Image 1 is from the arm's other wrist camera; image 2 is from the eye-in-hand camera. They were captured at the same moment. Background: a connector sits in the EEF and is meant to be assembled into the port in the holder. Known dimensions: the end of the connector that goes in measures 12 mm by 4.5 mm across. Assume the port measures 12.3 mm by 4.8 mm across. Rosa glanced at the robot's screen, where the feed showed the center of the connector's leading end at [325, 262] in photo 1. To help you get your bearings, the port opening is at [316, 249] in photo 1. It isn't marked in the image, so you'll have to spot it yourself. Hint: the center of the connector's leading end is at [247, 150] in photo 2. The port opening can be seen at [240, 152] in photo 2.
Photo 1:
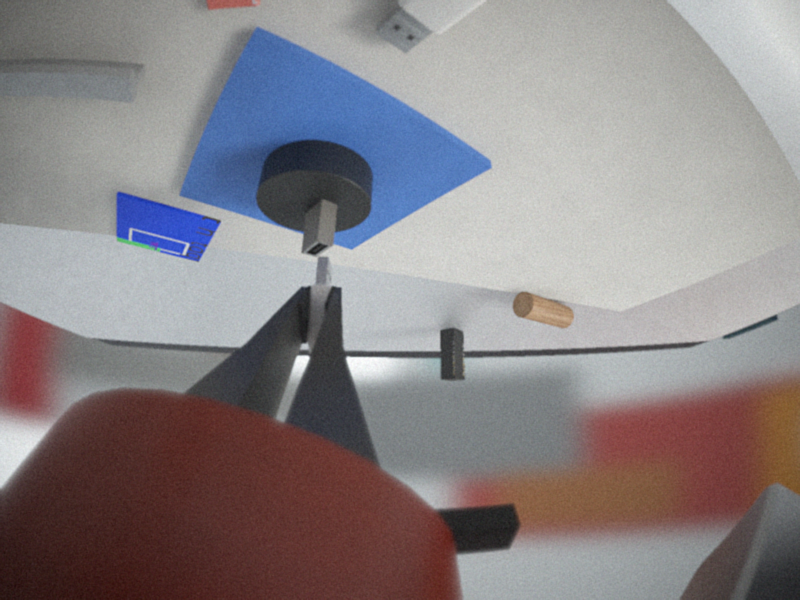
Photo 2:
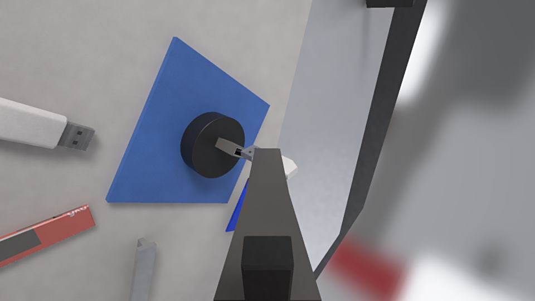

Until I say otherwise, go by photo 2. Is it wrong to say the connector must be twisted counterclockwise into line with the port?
Yes
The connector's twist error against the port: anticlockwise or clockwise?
The twist error is anticlockwise.
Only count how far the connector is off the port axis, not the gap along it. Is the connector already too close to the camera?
Yes
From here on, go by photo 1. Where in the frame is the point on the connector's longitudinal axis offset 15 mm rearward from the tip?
[322, 297]
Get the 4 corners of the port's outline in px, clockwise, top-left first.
[304, 252], [318, 242], [329, 245], [314, 255]
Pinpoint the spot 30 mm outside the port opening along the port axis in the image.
[310, 320]
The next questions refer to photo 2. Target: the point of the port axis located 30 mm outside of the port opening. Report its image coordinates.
[272, 169]
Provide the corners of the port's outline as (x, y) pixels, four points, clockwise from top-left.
[236, 147], [247, 151], [244, 157], [233, 154]
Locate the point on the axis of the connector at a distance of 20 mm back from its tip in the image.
[268, 161]
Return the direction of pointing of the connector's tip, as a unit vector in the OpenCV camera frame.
[-0.75, -0.35, 0.57]
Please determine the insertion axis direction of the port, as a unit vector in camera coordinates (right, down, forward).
[-0.75, -0.35, 0.56]
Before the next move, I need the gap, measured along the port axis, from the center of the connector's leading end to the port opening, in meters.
0.005 m
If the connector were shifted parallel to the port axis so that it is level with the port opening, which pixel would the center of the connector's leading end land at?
[241, 147]
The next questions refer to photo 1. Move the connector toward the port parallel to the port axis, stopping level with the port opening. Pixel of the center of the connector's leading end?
[326, 250]
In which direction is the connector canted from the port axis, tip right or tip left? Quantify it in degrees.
0 deg
